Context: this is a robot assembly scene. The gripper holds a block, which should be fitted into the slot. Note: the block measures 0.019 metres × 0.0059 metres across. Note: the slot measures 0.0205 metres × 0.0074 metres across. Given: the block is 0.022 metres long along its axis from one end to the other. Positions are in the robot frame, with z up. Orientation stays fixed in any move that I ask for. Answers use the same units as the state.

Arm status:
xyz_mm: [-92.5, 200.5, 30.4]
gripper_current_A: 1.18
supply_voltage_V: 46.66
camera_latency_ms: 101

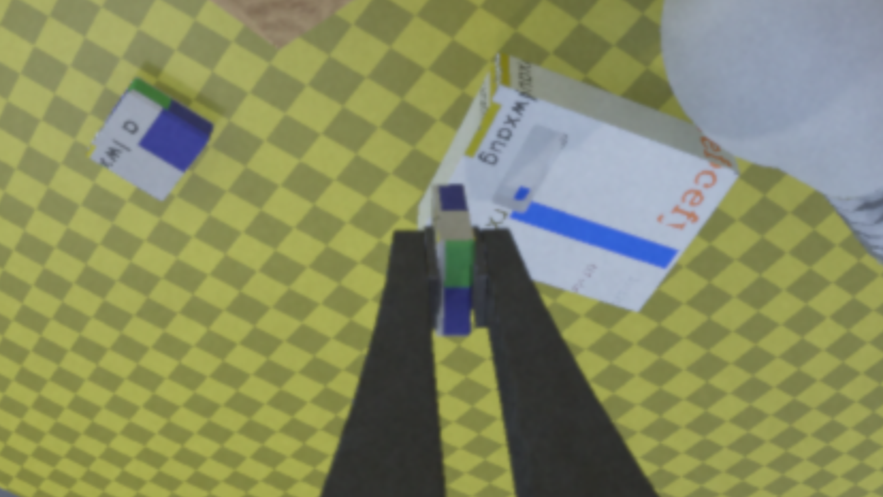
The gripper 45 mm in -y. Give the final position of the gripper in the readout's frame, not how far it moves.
[-92.5, 155.5, 30.4]
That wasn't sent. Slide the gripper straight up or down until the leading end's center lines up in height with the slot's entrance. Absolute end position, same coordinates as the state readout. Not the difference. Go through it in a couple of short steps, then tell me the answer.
Now at [-92.5, 200.5, 30.4]
Move by [0.0, 0.0, -9.9]
x: -92.5 + 0.0 = -92.5
y: 200.5 + 0.0 = 200.5
z: 30.4 - 9.9 = 20.5
Answer: [-92.5, 200.5, 20.5]
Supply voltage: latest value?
46.66 V
